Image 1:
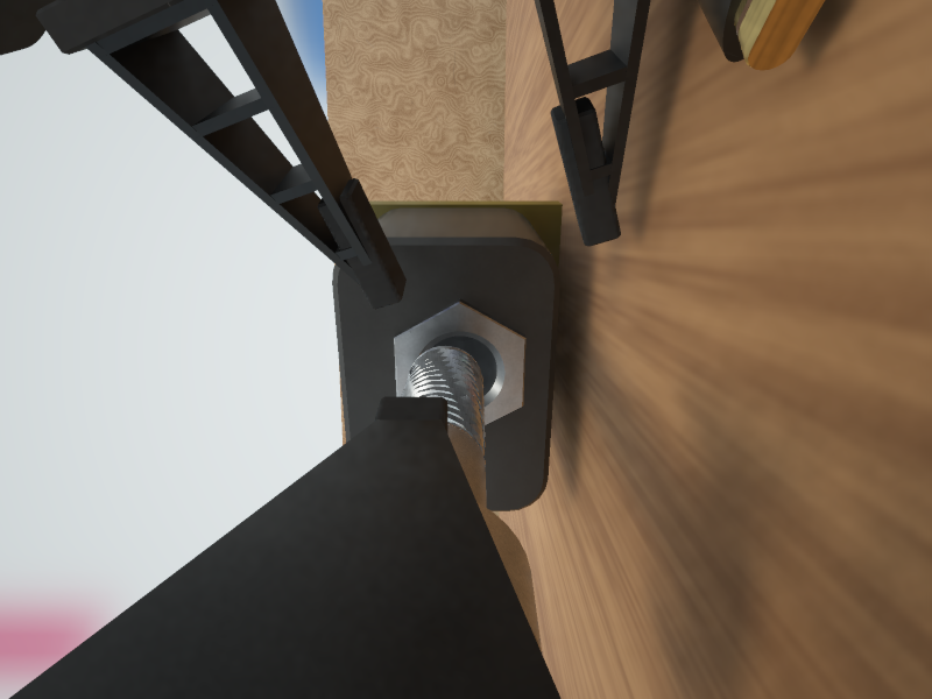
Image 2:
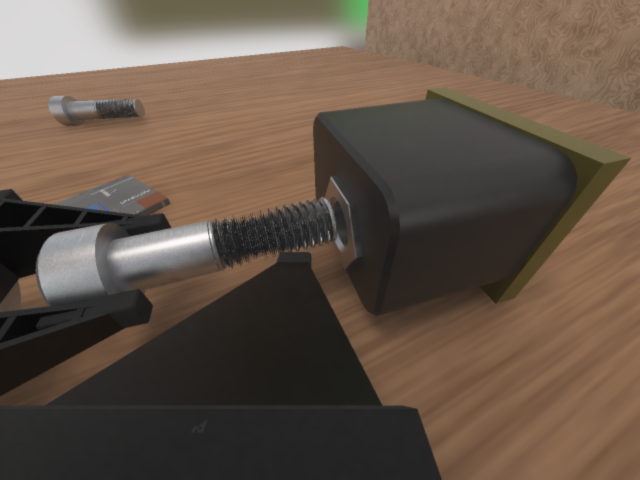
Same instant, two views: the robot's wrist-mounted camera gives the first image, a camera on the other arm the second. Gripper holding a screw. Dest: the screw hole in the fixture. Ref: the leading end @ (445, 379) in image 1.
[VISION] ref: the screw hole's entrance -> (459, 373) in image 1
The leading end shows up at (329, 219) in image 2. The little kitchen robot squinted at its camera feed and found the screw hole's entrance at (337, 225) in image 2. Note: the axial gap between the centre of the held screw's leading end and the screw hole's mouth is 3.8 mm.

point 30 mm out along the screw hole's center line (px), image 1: (457, 428)
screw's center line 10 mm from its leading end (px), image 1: (443, 394)
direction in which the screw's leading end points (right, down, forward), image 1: [0.02, -0.32, 0.95]
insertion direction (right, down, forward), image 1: [0.01, -0.36, 0.93]
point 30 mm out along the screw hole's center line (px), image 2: (267, 239)
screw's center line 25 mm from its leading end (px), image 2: (269, 233)
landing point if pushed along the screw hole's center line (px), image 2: (337, 218)
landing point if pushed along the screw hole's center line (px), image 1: (446, 373)
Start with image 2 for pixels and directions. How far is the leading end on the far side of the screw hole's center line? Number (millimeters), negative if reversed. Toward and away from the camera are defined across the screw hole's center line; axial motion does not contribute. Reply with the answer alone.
-2.4
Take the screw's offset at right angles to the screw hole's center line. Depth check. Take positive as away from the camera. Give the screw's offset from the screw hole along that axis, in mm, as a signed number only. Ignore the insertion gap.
-2.4
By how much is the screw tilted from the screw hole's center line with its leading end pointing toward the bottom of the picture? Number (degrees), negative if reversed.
-1
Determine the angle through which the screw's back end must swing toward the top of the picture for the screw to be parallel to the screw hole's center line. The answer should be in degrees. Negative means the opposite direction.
+1
